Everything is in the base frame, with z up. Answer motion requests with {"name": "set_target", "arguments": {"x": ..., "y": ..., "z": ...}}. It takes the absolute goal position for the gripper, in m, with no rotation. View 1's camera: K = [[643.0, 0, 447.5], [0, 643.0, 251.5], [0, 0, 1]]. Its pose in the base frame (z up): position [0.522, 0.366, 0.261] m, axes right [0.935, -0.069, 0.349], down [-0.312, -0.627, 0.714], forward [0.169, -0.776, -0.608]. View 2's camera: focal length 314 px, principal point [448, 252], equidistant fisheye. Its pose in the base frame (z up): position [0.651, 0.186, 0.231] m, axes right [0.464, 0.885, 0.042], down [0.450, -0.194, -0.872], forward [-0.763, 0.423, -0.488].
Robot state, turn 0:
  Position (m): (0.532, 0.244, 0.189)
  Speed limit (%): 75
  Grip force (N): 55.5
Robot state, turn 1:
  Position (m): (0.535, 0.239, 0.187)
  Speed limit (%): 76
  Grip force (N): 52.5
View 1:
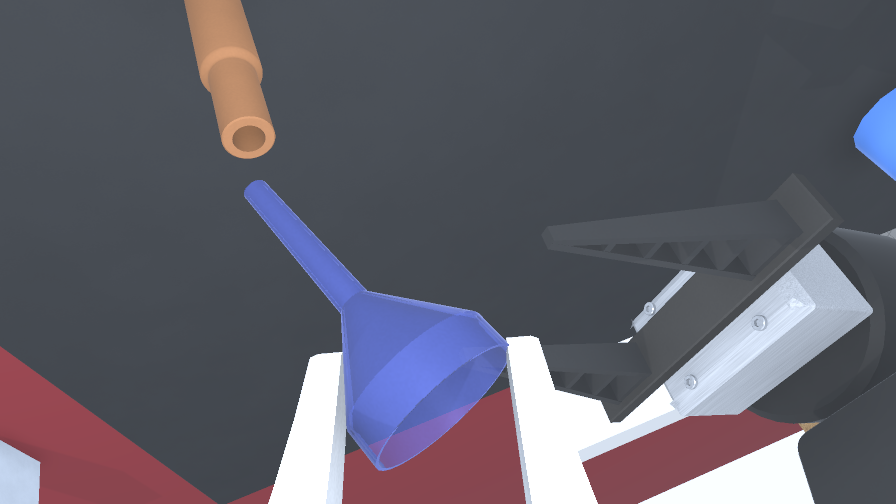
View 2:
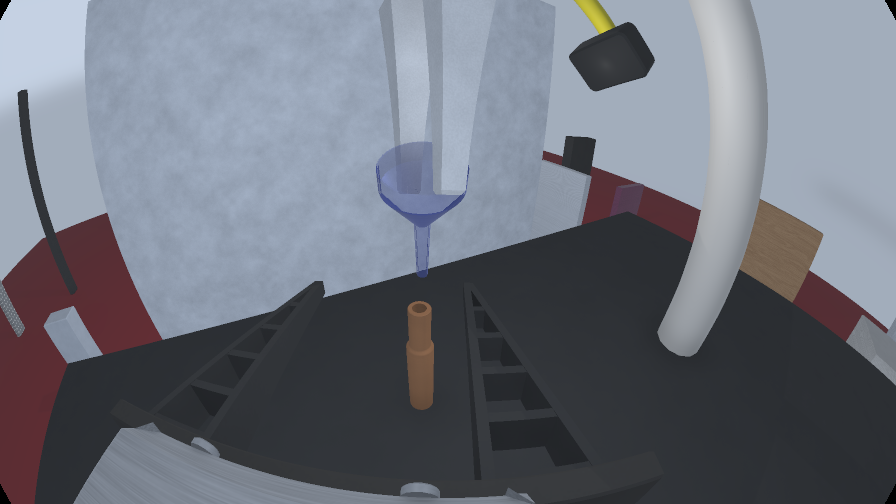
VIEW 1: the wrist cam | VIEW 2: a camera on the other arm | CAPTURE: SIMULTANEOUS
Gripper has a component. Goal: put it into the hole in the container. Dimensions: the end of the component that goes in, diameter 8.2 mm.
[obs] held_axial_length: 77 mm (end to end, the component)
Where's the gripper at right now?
(0.535, 0.239, 0.187)

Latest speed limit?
76%

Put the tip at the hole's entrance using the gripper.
{"name": "set_target", "arguments": {"x": 0.537, "y": 0.236, "z": 0.162}}
